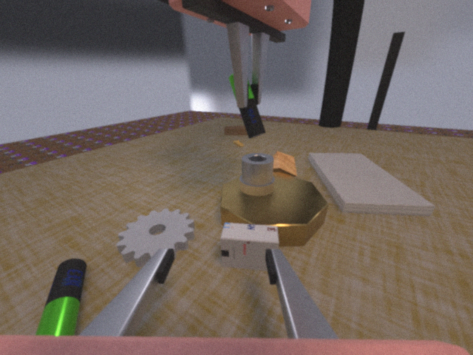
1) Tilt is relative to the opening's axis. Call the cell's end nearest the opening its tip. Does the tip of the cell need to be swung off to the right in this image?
No.
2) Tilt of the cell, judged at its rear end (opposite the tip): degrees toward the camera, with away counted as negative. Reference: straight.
-19°
